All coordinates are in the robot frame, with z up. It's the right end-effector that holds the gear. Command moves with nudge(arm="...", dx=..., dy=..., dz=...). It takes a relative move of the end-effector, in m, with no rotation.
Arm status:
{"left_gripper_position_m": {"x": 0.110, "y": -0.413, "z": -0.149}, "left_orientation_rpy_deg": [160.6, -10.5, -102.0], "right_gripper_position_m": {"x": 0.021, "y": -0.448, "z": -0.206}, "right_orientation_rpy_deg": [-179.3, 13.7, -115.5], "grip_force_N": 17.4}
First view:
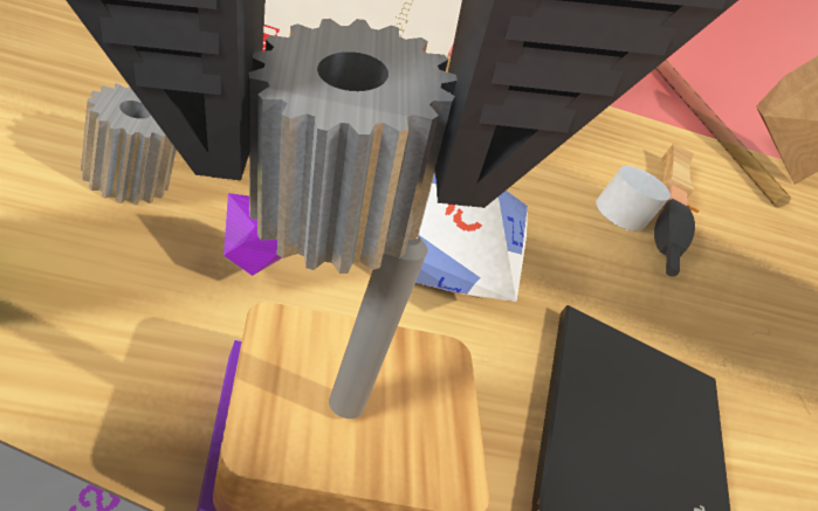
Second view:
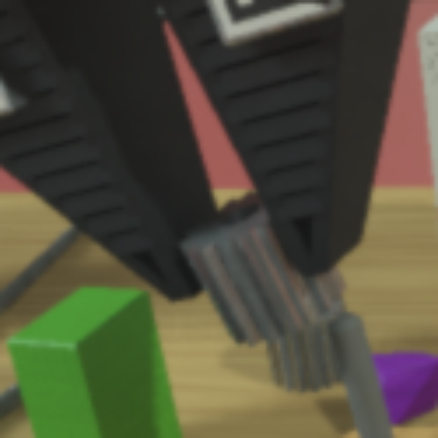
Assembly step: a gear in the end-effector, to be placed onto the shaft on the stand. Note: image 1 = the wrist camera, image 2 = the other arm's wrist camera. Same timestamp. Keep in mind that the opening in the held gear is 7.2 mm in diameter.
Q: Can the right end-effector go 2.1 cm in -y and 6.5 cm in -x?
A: nudge(arm="right", dx=-0.065, dy=-0.021, dz=0.000)
